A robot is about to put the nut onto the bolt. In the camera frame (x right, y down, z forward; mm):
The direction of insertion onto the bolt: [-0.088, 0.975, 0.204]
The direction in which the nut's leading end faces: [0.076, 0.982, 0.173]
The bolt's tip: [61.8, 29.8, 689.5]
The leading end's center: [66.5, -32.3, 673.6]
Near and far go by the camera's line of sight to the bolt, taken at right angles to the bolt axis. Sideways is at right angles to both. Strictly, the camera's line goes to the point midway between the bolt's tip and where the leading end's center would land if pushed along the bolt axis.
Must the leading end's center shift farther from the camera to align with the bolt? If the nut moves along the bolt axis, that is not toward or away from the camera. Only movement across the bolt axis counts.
yes

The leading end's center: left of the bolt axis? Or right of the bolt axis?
left

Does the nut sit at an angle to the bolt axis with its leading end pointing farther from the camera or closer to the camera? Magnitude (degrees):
closer, 1 degree

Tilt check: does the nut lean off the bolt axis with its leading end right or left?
right
